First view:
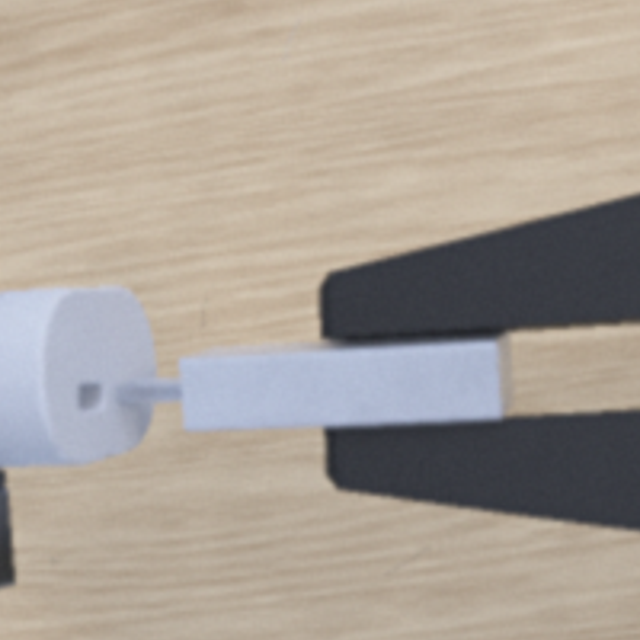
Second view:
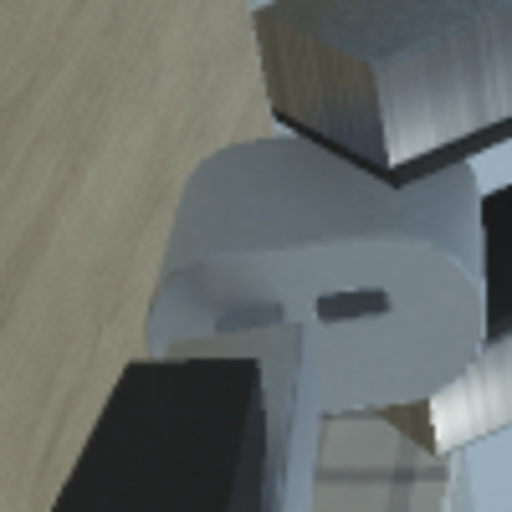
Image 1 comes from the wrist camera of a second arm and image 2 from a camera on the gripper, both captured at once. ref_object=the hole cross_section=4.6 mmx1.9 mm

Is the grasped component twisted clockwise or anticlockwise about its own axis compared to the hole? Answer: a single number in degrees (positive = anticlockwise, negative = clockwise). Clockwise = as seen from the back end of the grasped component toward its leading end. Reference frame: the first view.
2.8
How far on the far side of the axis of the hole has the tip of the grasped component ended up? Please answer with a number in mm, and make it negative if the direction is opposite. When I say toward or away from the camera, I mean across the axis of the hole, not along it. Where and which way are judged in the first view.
6.1
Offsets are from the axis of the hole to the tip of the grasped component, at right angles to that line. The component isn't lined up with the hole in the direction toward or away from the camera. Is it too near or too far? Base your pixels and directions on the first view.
Too far
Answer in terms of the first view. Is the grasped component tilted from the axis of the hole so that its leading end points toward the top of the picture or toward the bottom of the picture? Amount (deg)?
0.0°
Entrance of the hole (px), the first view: [92, 396]
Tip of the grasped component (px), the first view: [126, 391]
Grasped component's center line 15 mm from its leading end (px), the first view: [318, 383]
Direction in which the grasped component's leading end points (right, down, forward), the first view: [-0.96, 0.07, 0.29]
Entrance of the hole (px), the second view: [351, 305]
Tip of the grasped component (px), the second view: [254, 317]
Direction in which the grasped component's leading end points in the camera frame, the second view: [0.01, -0.44, 0.90]
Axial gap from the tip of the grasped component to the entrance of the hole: 0.2 mm
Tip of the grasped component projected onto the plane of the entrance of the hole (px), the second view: [254, 315]
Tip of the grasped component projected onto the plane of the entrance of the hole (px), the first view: [124, 391]
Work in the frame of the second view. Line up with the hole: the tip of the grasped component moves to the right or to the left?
Right
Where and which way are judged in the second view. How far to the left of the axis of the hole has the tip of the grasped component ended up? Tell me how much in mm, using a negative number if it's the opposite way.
5.9
